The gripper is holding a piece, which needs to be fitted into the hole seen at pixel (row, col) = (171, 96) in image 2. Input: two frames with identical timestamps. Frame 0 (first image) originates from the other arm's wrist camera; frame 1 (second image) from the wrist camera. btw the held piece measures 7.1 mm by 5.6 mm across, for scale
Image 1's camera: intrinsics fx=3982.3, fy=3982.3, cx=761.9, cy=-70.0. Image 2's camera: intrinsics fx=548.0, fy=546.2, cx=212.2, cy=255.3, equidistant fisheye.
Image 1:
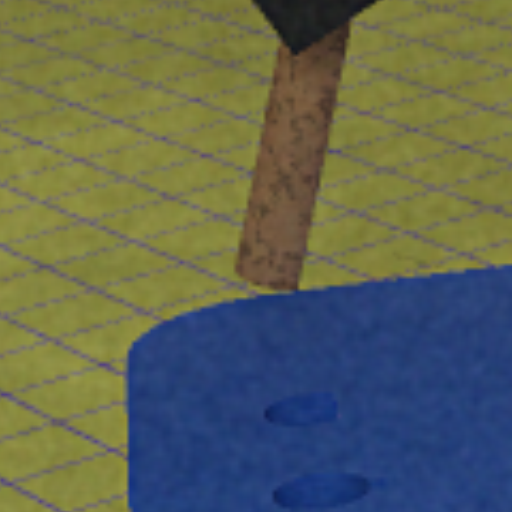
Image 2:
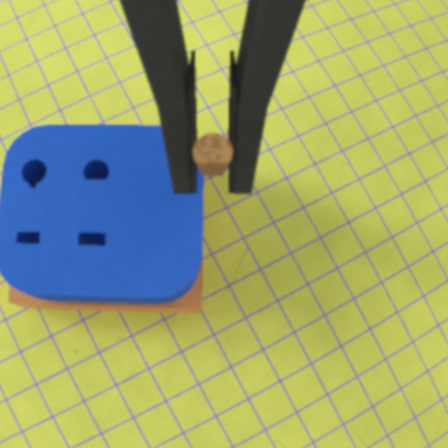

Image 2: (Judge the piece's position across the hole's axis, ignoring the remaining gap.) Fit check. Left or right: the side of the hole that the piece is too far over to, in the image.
Right
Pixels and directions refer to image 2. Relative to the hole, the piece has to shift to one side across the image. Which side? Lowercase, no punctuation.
left
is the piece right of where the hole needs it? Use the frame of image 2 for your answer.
yes
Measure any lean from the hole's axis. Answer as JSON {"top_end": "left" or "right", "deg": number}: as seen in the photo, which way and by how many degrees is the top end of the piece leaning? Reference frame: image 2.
{"top_end": "left", "deg": 6}
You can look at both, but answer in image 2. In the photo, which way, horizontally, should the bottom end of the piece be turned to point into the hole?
Left
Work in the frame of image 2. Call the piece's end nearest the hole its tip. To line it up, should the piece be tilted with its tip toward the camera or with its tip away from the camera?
Tilt it 16° with its tip toward the camera.
